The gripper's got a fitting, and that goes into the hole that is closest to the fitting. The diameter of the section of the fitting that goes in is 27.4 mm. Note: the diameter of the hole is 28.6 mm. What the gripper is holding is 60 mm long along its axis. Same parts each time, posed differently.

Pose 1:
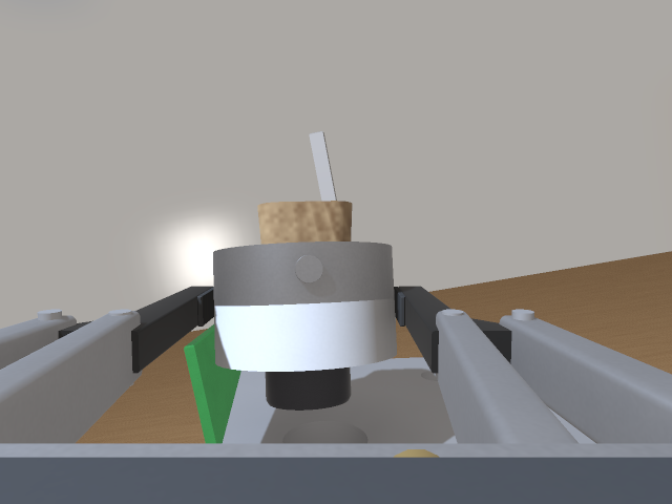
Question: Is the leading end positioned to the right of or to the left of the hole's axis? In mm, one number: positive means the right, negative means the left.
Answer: -5.3

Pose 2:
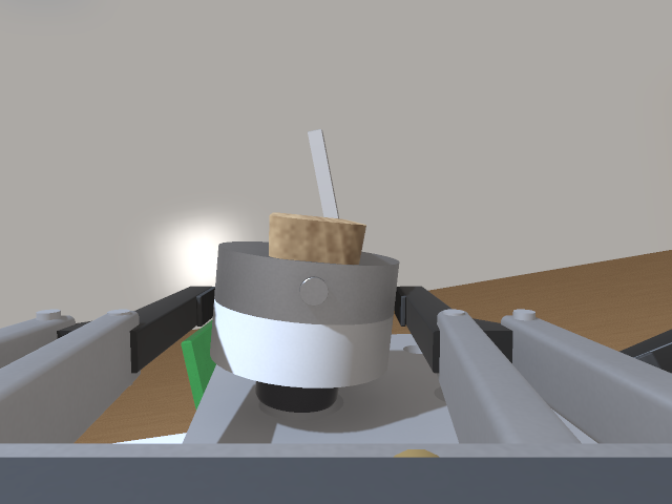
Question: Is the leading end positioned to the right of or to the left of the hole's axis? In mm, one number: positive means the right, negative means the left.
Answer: -1.7

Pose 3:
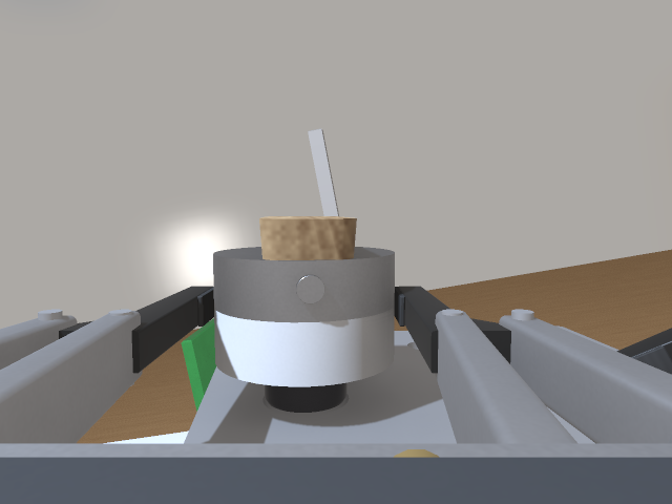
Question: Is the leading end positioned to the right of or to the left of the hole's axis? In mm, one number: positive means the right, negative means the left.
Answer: 0.0

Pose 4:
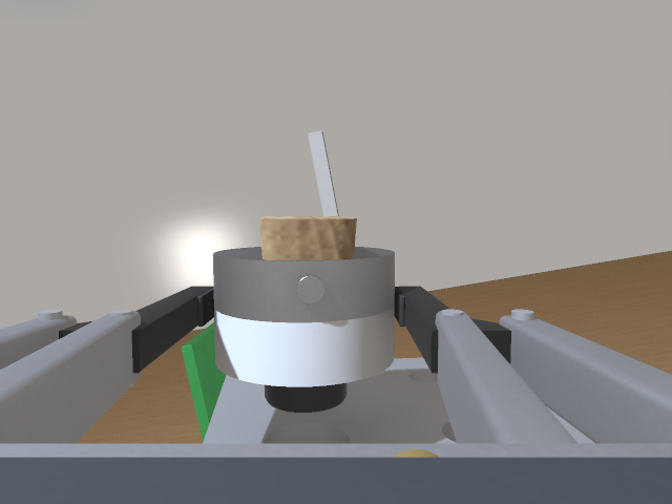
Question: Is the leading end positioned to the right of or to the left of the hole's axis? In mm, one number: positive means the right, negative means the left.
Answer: -0.1

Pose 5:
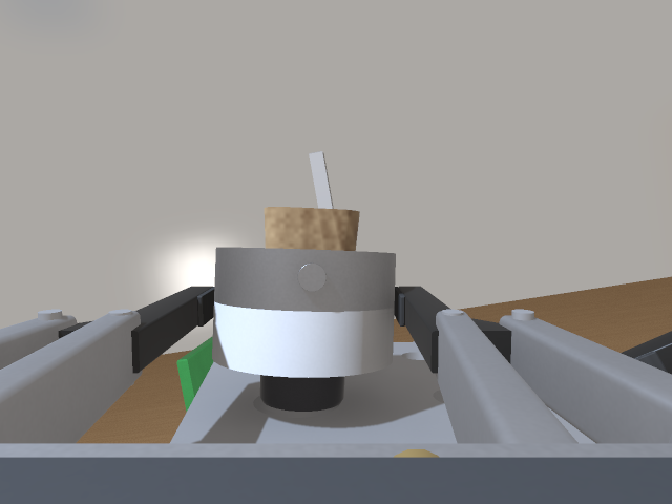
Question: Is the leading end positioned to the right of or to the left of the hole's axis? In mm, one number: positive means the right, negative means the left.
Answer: 1.6

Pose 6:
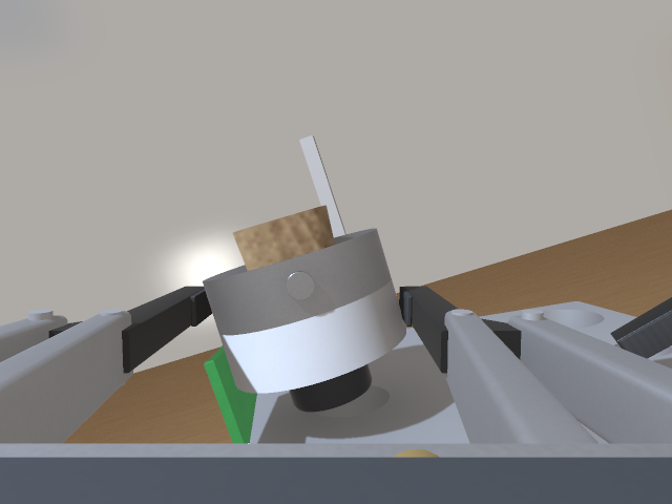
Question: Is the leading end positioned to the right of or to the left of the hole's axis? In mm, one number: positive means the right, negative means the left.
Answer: -5.1

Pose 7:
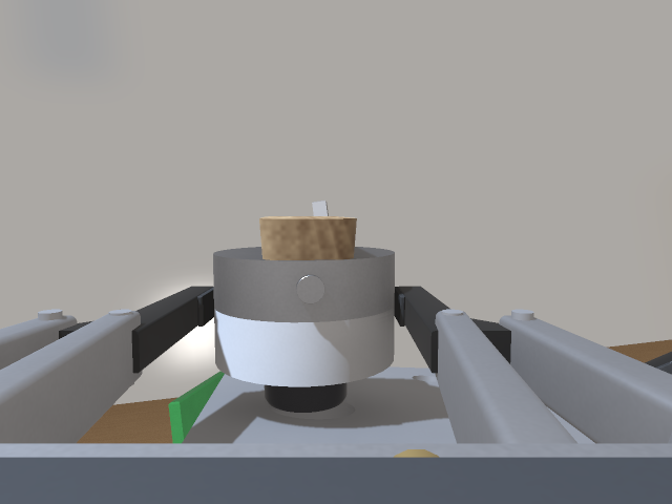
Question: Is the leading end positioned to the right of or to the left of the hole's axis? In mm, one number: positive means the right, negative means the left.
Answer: -2.1

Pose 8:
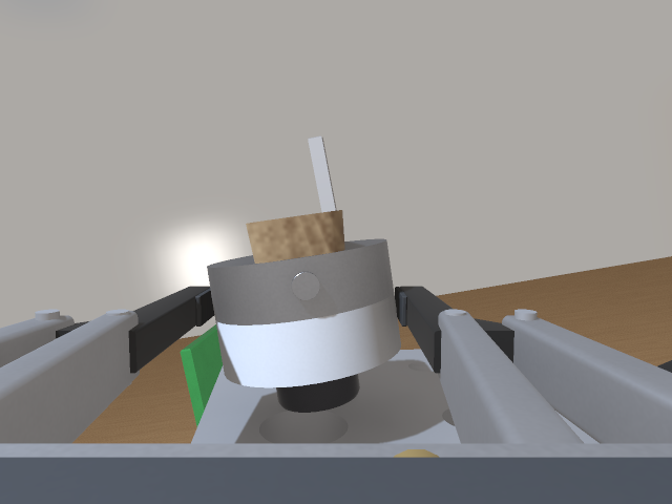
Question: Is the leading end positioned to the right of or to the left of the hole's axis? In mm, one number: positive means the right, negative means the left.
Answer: 5.2
